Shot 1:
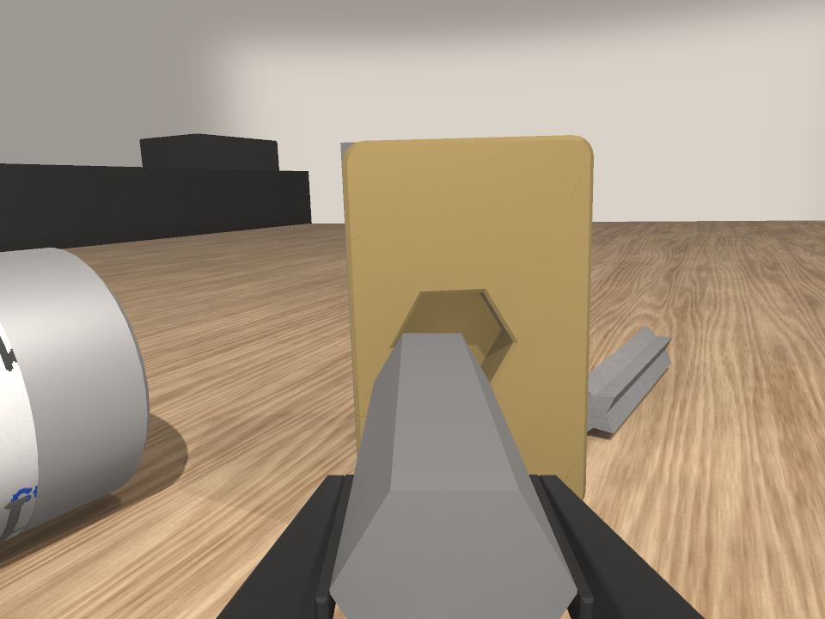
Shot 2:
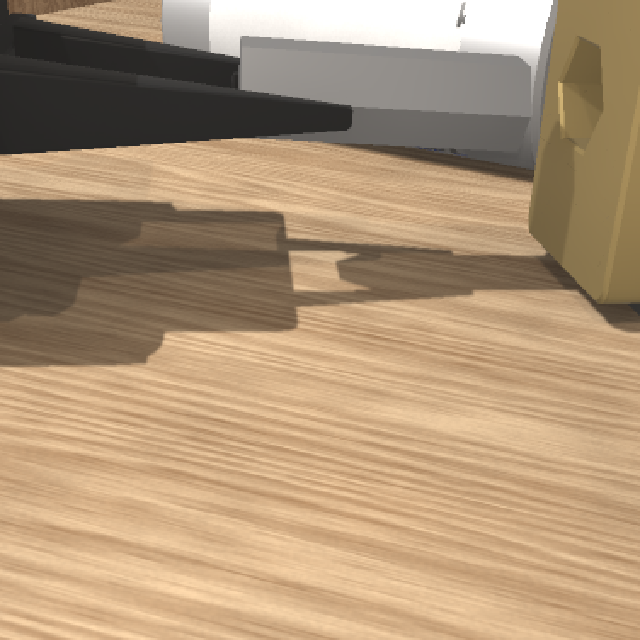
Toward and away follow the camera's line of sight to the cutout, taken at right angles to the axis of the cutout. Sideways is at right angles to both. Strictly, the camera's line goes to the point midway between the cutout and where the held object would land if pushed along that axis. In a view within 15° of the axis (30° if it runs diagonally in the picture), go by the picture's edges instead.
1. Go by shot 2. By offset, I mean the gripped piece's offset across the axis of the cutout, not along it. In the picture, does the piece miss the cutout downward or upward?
It misses downward in the picture.
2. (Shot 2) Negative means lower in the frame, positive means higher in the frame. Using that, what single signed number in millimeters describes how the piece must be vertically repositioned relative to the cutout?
+2.2 mm
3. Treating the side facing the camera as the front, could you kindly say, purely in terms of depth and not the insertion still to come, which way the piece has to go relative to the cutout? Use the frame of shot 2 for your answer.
Toward the front
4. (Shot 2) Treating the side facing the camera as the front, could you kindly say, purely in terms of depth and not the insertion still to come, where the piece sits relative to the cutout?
Behind it
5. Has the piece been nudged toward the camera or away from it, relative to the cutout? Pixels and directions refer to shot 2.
Away from it
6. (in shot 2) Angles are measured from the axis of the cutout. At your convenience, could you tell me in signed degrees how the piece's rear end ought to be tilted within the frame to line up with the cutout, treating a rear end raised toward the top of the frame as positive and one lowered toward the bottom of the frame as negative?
-2°
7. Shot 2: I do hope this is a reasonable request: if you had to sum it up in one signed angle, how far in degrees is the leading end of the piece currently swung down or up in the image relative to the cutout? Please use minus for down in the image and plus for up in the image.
-2°
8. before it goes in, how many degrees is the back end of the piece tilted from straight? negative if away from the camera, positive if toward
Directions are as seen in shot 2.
-3°
